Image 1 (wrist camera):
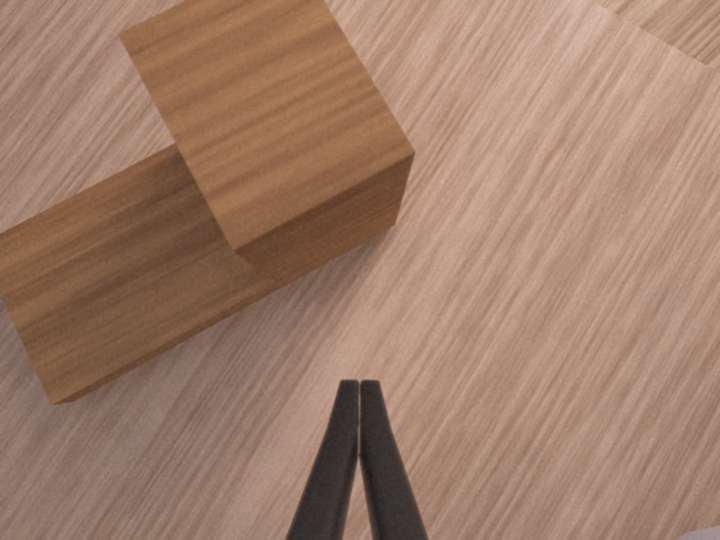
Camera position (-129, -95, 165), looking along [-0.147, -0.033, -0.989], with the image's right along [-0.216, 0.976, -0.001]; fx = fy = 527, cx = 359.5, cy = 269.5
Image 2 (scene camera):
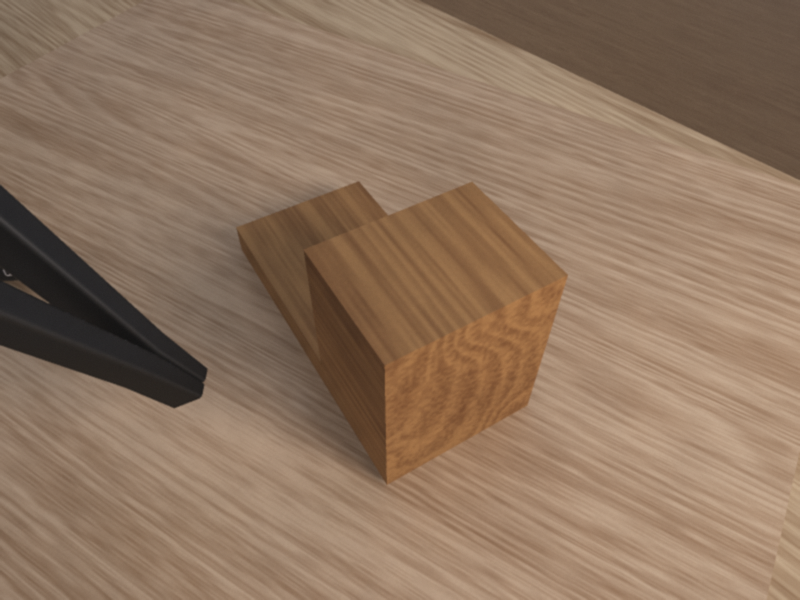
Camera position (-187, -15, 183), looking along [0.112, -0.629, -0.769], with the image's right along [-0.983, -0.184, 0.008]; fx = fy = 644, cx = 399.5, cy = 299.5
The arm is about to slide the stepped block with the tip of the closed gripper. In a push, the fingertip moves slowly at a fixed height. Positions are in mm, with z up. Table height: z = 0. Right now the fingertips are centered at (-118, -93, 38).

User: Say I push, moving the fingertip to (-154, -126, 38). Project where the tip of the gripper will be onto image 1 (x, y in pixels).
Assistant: (263, 221)

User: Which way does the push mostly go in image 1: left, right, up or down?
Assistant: up

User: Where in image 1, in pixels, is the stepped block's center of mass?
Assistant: (243, 182)

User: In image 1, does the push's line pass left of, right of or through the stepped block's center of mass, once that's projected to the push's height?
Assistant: Through it

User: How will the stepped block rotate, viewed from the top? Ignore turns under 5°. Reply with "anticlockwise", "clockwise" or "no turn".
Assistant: no turn
